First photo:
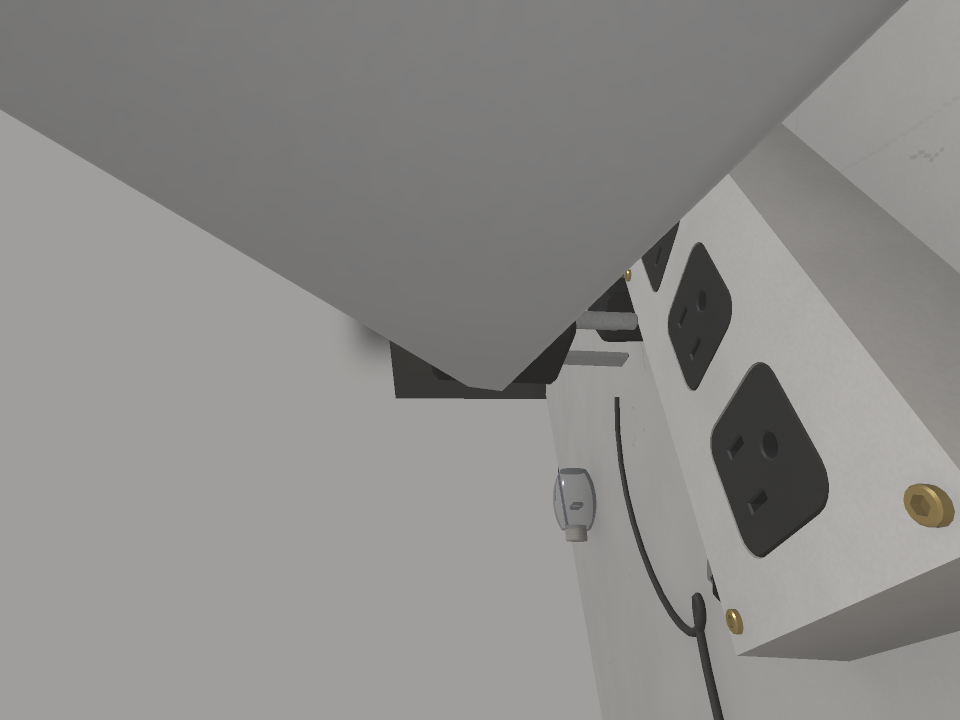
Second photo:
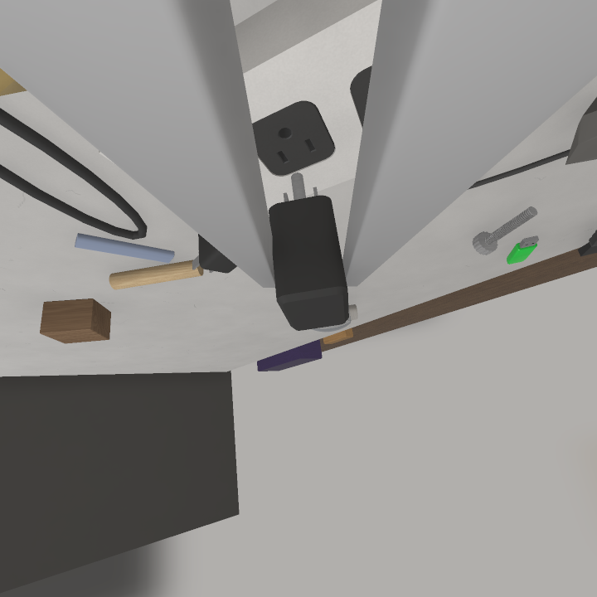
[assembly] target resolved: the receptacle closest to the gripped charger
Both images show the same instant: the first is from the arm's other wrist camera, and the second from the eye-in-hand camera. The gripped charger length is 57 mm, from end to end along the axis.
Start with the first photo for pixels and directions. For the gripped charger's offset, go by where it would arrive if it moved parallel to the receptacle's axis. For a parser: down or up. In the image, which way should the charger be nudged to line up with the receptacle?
up

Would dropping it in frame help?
No

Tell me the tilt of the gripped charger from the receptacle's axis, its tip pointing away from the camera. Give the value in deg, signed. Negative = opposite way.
3.8

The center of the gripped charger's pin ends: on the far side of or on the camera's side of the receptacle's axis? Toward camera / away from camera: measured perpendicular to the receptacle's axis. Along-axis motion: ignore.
far side

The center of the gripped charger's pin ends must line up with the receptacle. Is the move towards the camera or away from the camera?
towards

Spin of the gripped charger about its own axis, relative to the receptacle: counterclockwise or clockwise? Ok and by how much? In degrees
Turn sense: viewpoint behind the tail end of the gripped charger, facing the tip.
clockwise, 15.6°

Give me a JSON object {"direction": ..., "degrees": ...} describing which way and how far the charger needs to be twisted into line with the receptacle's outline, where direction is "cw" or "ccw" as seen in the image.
{"direction": "ccw", "degrees": 15.6}

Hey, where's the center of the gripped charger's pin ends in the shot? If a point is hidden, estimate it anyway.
[628, 332]

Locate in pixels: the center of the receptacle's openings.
[694, 318]

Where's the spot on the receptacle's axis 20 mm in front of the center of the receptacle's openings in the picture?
[619, 318]

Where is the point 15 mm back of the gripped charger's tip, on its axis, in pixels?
[577, 330]

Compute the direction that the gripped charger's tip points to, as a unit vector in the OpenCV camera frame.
[1.00, 0.04, -0.01]

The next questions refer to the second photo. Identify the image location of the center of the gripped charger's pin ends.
[299, 186]

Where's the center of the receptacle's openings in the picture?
[291, 143]

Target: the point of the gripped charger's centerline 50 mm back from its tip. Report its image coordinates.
[314, 295]

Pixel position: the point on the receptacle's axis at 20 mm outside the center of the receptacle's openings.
[297, 184]

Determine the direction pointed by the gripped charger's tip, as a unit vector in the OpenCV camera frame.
[-0.11, -0.91, 0.40]

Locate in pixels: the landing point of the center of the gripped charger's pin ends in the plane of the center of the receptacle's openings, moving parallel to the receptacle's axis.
[294, 155]

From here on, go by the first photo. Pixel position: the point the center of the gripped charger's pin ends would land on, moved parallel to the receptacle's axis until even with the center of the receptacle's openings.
[684, 331]

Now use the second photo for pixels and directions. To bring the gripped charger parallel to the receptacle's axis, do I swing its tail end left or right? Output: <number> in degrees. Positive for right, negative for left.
0.4
